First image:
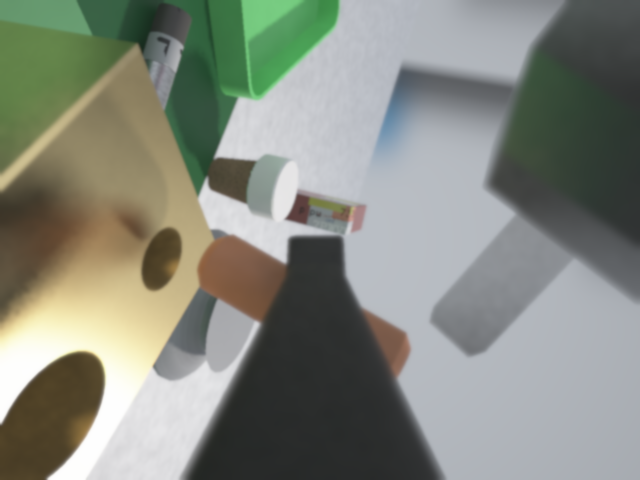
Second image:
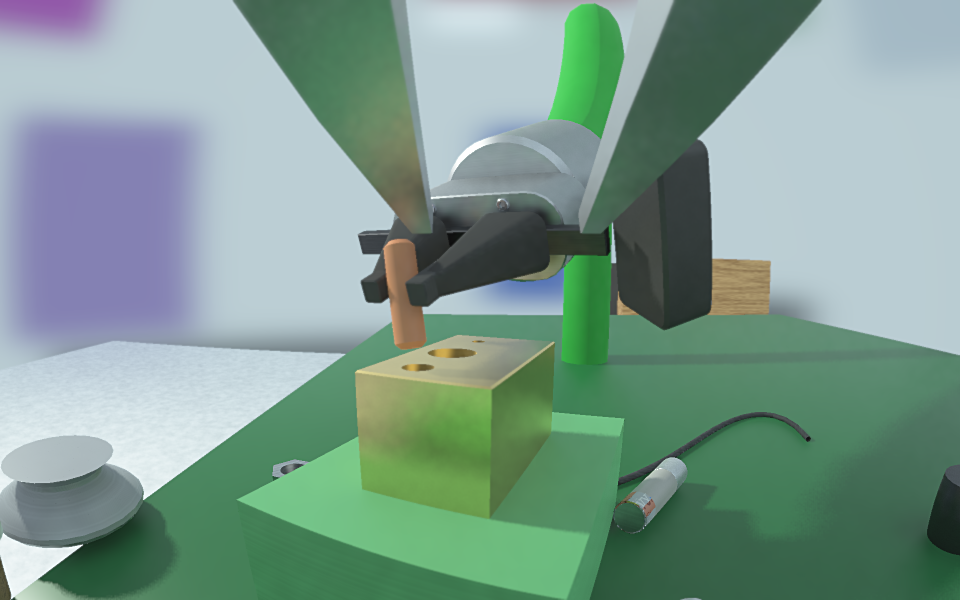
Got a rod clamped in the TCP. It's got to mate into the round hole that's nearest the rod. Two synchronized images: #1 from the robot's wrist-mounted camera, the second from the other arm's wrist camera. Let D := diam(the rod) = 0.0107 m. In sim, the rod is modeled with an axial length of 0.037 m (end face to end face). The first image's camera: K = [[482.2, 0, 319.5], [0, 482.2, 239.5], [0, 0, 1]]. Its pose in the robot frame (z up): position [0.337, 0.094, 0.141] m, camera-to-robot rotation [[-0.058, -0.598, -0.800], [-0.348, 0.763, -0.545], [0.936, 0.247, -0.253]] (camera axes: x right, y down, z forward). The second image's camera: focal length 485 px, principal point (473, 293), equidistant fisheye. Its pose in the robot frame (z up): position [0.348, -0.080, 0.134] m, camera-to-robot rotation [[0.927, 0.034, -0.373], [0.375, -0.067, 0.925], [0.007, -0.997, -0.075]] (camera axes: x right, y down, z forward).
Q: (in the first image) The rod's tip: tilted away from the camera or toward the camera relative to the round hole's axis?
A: toward

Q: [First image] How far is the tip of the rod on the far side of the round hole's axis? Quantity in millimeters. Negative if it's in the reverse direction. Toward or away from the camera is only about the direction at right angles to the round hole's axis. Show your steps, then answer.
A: The first image: tip at (209, 256), round hole at (162, 259)
The second image: tip at (411, 348), round hole at (417, 367)
Let g be the gap along the axis, d the offset away from the first image's camera, and s the offset downward in the first image
s ≈ -2.7 mm
In the first image it looks 7.1 mm out along the axis: 0.85 g + 0.52 d + 0.01 s = 7.1
In the second image it looks -2.0 mm across the axis (right is positive): -1.0 d + 0.02 s = -2.0
Solving: g = 7.2 mm, d = 1.9 mm
So: 1.9
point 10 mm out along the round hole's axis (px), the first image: (214, 274)
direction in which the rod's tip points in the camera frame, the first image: [-0.87, -0.48, 0.15]
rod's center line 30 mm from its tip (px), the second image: (400, 260)
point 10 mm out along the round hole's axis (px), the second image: (417, 338)
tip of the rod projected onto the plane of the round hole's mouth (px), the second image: (411, 369)
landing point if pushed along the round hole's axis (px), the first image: (173, 245)
